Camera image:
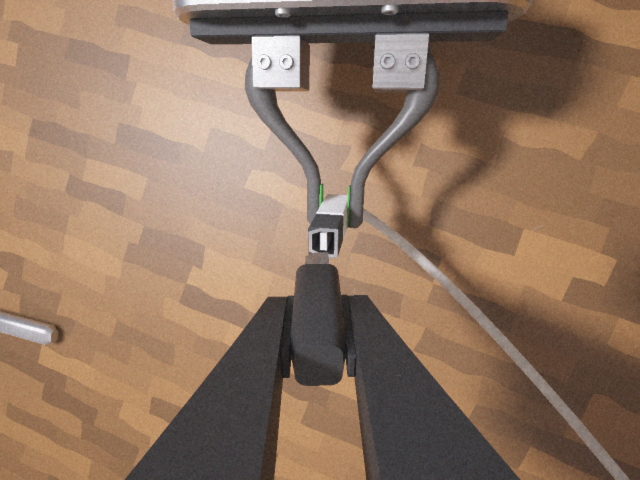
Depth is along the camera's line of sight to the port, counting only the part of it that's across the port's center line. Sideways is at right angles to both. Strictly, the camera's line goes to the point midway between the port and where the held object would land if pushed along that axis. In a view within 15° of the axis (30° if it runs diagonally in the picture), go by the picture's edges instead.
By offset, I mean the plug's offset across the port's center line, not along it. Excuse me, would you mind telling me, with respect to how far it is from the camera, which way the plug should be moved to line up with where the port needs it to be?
Nearer the camera

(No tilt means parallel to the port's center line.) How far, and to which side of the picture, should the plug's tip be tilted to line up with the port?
10° to the right

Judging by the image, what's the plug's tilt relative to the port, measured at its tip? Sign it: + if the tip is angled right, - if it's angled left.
-10°

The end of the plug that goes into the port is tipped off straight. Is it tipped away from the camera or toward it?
away

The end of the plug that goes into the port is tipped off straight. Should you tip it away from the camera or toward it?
toward

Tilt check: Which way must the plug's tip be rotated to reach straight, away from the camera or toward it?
The tip must be rotated 4° toward the camera.
